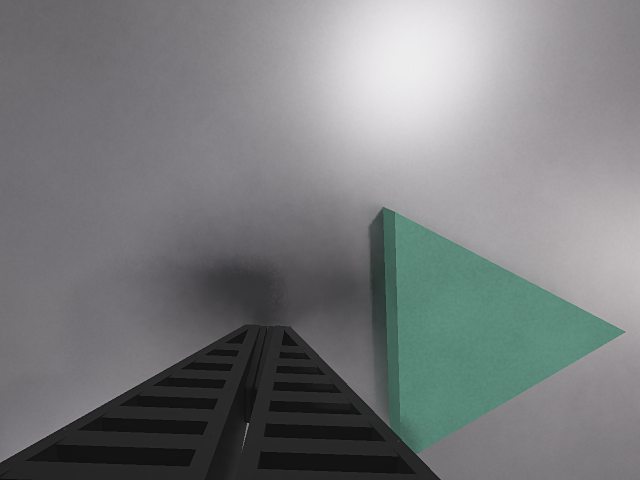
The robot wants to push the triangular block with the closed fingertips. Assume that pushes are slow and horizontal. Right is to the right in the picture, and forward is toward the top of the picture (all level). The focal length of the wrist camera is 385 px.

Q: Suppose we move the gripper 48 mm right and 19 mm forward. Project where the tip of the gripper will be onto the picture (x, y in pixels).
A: (454, 267)

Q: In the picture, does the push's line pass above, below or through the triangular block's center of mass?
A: Above it

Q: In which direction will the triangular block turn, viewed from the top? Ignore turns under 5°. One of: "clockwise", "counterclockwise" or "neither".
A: clockwise

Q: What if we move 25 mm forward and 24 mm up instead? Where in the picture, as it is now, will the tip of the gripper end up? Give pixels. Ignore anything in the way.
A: (249, 271)

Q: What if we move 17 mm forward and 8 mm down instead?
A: (268, 270)
